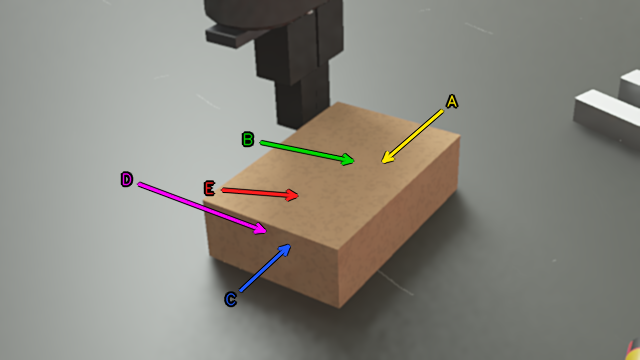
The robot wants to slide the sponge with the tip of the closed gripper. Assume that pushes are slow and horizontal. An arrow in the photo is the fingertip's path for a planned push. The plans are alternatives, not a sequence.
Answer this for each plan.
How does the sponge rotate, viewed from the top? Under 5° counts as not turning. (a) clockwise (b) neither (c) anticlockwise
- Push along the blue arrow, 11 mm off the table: b
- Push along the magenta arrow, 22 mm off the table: c
